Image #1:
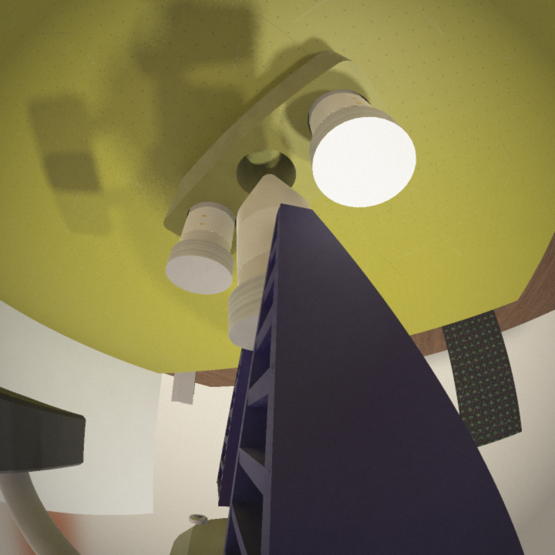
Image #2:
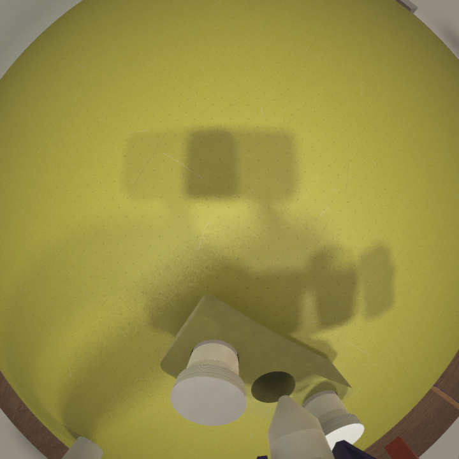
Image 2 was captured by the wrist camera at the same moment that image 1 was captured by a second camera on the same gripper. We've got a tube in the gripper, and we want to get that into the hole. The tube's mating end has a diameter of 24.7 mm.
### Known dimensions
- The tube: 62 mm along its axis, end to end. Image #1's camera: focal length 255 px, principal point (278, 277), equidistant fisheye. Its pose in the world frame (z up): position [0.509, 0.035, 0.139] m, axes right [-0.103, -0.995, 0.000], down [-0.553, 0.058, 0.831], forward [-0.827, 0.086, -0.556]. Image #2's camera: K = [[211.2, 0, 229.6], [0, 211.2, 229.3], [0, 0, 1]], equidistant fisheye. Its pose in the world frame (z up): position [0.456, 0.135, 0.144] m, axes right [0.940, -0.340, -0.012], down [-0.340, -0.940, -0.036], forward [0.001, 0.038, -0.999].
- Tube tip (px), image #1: (269, 180)
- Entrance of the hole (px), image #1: (266, 175)
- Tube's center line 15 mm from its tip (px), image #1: (272, 204)
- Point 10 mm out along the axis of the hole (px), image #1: (265, 188)
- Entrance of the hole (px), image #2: (273, 388)
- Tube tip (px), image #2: (284, 398)
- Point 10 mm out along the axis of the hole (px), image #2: (276, 398)
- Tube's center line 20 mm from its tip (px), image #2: (292, 426)
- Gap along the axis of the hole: 9.9 mm
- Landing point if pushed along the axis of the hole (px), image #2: (280, 388)
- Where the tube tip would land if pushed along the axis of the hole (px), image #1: (269, 167)
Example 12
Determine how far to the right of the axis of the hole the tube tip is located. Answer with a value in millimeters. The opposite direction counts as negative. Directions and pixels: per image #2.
3.9
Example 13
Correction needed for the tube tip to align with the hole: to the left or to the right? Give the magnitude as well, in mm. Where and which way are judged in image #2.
Left, 3.9 mm
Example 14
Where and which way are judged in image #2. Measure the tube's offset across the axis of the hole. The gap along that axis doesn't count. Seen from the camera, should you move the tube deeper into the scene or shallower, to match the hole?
Shallower
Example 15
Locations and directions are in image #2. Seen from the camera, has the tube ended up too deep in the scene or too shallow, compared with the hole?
Too deep
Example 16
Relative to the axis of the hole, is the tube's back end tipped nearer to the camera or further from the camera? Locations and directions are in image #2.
Further
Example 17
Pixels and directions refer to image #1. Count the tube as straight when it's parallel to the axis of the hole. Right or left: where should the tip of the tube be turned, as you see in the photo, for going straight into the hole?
right
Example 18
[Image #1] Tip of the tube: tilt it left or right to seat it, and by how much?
Right by 6.1°
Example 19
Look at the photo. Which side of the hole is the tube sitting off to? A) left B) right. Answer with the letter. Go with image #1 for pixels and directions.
B
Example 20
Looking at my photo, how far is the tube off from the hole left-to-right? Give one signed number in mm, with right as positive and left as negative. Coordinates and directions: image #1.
+1.4 mm
